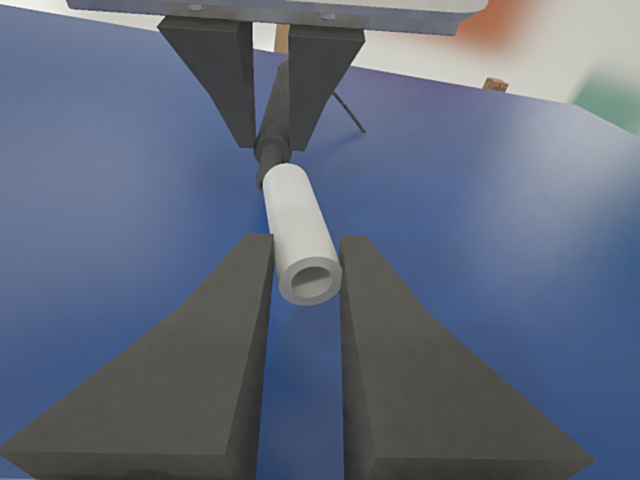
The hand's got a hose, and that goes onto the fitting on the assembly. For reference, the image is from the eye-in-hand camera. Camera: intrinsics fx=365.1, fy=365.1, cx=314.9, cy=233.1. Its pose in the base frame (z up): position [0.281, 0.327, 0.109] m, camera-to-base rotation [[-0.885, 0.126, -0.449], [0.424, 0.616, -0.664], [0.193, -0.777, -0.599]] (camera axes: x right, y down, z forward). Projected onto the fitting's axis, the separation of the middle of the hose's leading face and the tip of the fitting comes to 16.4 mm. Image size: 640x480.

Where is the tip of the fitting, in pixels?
[265, 185]
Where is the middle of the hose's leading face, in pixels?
[285, 184]
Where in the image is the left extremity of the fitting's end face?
[256, 184]
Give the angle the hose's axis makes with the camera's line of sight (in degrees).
29°
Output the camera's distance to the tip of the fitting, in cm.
12.7 cm
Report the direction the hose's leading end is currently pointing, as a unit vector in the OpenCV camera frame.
[-0.19, -0.58, 0.79]
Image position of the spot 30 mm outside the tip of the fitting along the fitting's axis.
[252, 244]
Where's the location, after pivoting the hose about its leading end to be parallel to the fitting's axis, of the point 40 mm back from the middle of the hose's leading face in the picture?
[271, 290]
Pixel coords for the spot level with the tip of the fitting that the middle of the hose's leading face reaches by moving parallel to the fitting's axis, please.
[289, 156]
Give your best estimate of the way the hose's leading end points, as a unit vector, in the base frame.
[-0.26, -0.96, -0.06]
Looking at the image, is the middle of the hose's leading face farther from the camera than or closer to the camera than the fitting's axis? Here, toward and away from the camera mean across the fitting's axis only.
Closer
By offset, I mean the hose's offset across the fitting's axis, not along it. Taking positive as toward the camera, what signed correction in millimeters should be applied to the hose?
-13 mm
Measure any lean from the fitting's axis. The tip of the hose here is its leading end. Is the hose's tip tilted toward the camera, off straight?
No.
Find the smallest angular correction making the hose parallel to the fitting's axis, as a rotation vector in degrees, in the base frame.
[-6, 2, -11]
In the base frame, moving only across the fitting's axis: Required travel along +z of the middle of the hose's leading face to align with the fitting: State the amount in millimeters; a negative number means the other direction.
-13
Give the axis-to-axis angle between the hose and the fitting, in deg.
12°
